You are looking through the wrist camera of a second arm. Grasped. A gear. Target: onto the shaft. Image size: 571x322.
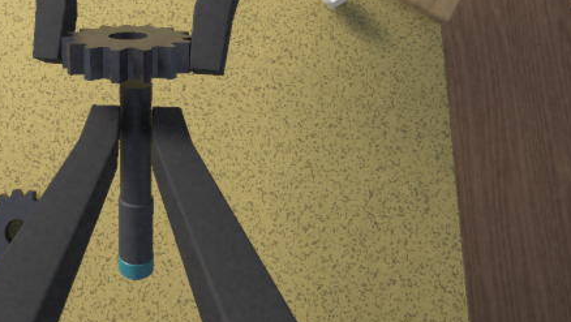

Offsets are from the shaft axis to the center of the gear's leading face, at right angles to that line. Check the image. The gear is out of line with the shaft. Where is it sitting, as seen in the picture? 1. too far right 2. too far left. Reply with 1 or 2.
2

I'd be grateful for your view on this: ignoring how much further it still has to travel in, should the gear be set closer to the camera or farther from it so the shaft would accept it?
farther
